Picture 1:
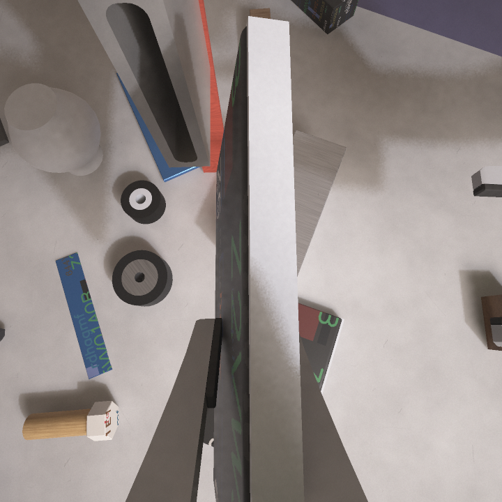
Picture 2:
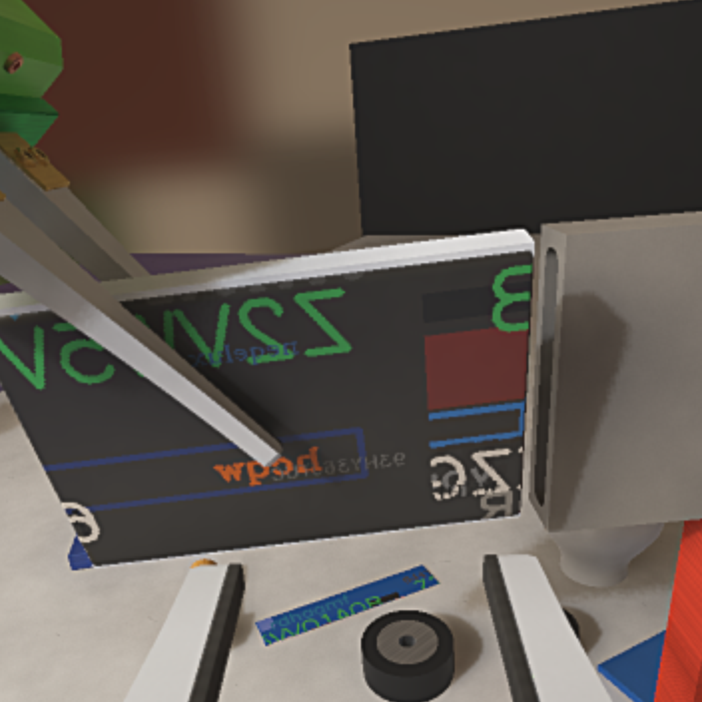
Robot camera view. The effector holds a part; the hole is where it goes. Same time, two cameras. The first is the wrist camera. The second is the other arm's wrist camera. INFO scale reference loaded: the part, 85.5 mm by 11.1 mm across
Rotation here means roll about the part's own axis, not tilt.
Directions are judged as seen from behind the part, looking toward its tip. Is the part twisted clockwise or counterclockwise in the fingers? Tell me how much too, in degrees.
clockwise, 11 degrees

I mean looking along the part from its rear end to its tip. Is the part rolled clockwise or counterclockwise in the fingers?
clockwise

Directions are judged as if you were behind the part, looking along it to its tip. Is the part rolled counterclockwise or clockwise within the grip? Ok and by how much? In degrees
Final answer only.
clockwise, 11 degrees
